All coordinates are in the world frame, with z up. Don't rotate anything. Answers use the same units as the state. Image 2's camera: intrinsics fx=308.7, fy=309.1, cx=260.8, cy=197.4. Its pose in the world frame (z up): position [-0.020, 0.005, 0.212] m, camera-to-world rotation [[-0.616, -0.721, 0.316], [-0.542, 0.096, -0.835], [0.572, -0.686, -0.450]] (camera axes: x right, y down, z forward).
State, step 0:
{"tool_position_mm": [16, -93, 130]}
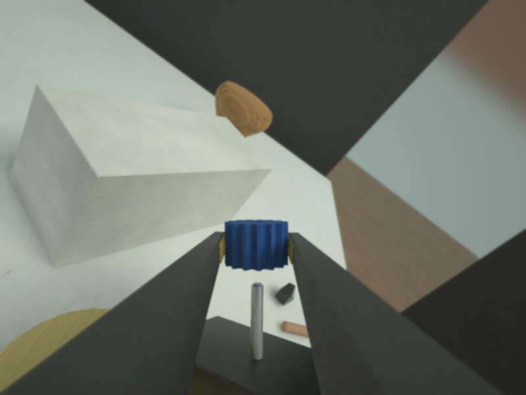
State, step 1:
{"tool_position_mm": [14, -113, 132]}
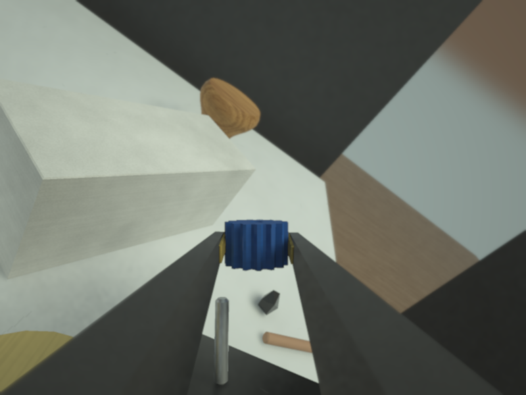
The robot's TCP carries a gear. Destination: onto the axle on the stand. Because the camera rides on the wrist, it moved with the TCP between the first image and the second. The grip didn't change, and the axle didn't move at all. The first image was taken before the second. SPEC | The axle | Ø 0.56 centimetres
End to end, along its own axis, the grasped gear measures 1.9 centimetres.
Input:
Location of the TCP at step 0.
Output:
[16, -93, 130]
